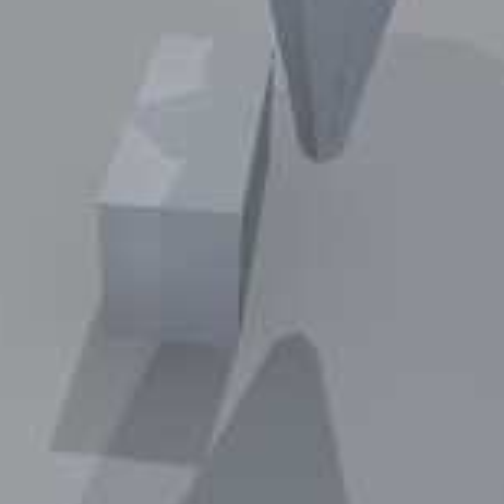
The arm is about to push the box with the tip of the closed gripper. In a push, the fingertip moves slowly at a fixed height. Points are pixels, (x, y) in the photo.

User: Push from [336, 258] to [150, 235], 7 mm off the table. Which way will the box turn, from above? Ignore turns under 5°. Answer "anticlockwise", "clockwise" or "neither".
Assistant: clockwise
